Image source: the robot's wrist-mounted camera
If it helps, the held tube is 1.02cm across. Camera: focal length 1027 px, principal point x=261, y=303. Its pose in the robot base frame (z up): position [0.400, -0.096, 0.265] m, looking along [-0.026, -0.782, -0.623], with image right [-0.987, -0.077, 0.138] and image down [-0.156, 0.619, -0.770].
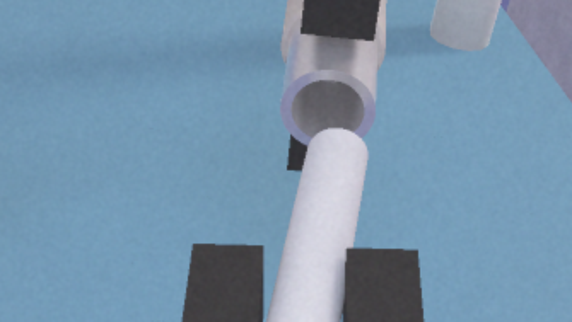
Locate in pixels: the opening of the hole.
x=327, y=111
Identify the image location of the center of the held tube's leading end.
x=337, y=153
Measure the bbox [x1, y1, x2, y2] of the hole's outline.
[291, 79, 364, 140]
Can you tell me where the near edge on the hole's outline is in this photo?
x=329, y=79
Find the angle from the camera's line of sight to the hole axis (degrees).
34.5
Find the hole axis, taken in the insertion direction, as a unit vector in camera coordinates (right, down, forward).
[0.09, -0.71, 0.70]
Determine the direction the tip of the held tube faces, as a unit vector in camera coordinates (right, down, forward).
[0.17, -0.69, 0.71]
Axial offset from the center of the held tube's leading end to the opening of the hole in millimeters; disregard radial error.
9 mm
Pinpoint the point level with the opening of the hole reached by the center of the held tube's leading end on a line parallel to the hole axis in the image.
x=339, y=122
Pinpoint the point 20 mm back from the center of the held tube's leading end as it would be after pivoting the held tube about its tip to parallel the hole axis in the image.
x=332, y=232
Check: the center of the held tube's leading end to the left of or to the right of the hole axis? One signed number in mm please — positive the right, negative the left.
2
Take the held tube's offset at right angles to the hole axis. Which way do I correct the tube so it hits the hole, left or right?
left
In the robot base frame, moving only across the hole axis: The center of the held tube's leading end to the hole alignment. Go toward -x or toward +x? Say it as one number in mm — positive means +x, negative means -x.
2
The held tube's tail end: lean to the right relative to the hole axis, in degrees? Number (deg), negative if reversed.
-4.5
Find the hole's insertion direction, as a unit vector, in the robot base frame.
[0.00, -0.99, 0.12]
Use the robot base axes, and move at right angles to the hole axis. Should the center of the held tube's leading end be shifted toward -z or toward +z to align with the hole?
+z
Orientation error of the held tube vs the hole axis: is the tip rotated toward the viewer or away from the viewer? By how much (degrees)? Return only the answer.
1.0° away
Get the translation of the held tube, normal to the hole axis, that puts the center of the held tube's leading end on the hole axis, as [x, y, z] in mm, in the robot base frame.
[2.4, 0.2, 1.9]
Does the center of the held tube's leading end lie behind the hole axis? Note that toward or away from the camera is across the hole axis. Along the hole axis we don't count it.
yes
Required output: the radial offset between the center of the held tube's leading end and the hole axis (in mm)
3
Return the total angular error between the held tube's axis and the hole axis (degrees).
4.6
